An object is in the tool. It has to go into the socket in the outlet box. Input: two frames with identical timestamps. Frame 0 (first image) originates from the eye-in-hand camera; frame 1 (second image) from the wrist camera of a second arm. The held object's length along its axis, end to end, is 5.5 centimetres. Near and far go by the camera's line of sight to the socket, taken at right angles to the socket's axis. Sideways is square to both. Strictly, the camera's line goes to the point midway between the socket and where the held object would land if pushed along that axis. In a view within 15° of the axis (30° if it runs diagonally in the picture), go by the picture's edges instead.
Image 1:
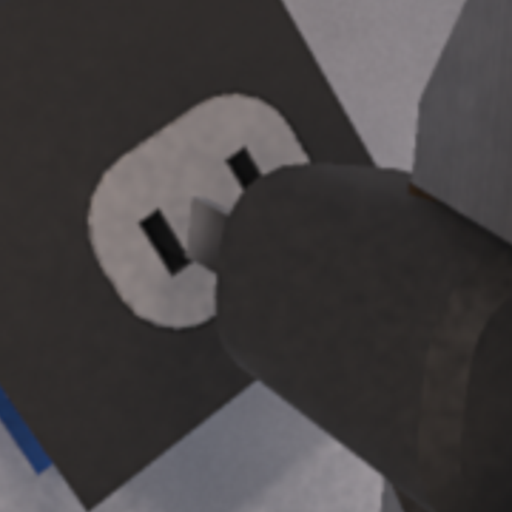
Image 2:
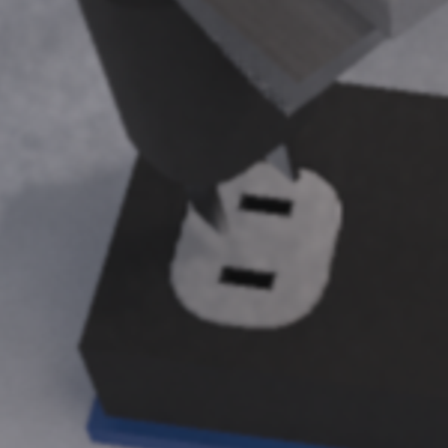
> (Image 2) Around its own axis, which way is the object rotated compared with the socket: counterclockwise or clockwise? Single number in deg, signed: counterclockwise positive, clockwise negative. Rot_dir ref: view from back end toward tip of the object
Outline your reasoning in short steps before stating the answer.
Across its tip, its midline runs from [208, 225] to [287, 166]
Matched to the socket, that would run from [236, 238] to [259, 154]
So it's rolled about 38° clockwise
So: -38

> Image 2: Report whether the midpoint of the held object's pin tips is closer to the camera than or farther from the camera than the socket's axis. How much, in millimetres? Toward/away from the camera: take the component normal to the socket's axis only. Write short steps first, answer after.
Image 2: tip at [248, 195], socket at [256, 241]
Image 1: tip at [248, 227], socket at [208, 211]
Let g be the gap along the axis, d the offset away from image 2's camera, and s the offset to the right in image 2
s ≈ 0.0 mm
In image 2 it looks 6.4 mm out along the axis: 0.55 g + 0.84 d = 6.4
In image 1 it looks 0.0 mm across the axis (down is positive): 0.98 d - 0.22 s = 0.0
Solving: g = 11.6 mm, d = 0.0 mm
So: 0.0 mm

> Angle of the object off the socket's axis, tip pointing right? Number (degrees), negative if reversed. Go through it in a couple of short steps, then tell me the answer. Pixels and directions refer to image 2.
Tip at [248, 195]
30 mm back along its center line: [210, 57]
If it were straight, that would be at [222, 59]
The difference has a component of 11.7 px left
At about 8.2 px/mm, that's 11.7 / 8.2 = 1.4 mm
Its back end leans asin(1.4 / 30) = 3° that way, so its tip points right
So: 3
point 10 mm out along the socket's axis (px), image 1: [242, 225]
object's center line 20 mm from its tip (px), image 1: [337, 272]
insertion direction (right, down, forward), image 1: [-0.33, -0.03, 0.94]
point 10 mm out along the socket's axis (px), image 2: [249, 202]
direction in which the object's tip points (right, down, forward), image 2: [0.01, 0.50, 0.86]
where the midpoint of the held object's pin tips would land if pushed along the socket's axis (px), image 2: [256, 241]
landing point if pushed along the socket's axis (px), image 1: [208, 211]
